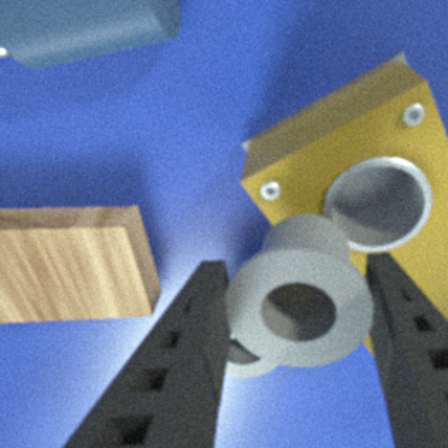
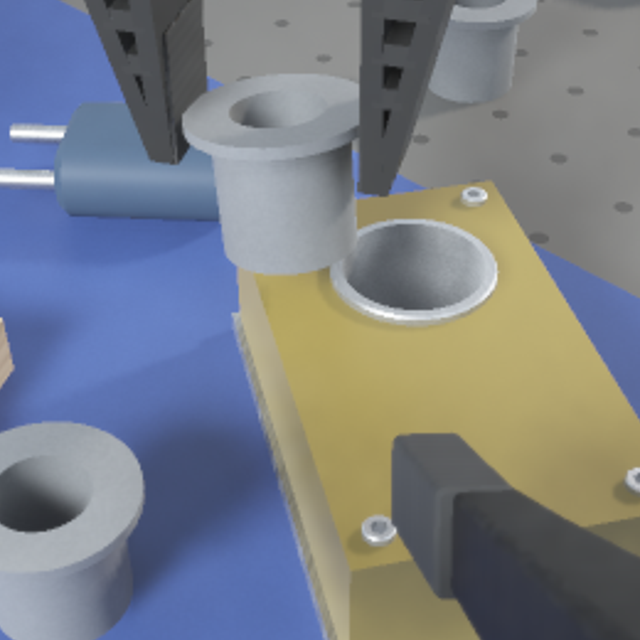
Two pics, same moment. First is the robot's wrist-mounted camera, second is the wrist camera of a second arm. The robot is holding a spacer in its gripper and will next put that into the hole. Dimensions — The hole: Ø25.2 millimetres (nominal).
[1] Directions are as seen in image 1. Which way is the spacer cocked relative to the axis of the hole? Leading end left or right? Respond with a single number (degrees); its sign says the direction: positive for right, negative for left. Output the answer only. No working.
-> 5

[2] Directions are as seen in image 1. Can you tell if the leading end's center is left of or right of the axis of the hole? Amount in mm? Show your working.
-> Leading end at (306, 252), hole at (378, 209)
Gap along the axis ≈ 7.0 mm
Pushed straight in, it lands at (305, 237)
Its miss has a component of 77.6 px left
Scale that way ≈ 3.7 px/mm
Offset = 77.6 / 3.7 = 21.0 mm
So: left, 21.0 mm

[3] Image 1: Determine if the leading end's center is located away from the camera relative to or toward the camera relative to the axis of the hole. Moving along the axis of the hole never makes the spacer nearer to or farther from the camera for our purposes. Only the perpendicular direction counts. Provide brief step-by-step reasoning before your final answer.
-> Image 1: leading end at (306, 252), hole at (378, 209)
Image 2: leading end at (290, 241), hole at (413, 265)
Let g be the gap along the axis, d the offset away from image 1's camera, and s the offset to the right in image 1
s ≈ -21.0 mm
In image 1 it looks 3.9 mm out along the axis: 0.56 g + 0.82 d + 0.15 s = 3.9
In image 2 it looks 2.8 mm out along the axis: 0.8 g - 0.6 d + 0.02 s = 2.8
Solving: g = 6.9 mm, d = 3.9 mm
So: away

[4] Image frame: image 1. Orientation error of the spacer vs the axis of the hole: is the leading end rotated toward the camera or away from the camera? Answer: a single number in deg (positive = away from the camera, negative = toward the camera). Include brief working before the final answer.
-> Leading end at (306, 252)
20 mm back along its center line: (300, 302)
If it were straight, that would be at (310, 310)
The difference has a component of 9.0 px toward the camera
At about 3.38 px/mm, that's 9.0 / 3.38 = 2.7 mm
Its rear end leans asin(2.7 / 20) = 8° that way, so its leading end points away from the camera
So: 8

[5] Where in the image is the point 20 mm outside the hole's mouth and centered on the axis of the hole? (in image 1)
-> (396, 255)

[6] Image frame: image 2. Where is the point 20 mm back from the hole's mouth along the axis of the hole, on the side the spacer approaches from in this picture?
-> (419, 166)

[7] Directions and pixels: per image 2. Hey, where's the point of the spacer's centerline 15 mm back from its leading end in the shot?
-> (282, 159)

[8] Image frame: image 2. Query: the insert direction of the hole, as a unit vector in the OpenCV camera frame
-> [0.00, 0.74, 0.68]

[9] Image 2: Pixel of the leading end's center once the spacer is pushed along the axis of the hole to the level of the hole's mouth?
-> (291, 275)

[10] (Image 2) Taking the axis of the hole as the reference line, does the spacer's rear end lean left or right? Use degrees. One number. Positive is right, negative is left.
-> -4

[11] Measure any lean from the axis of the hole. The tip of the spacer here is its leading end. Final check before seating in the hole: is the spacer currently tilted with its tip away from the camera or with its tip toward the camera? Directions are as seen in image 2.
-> It is tilted with its tip 8° toward the camera.

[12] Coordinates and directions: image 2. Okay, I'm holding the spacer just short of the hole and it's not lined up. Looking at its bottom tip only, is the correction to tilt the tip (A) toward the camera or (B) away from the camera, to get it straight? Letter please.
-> B
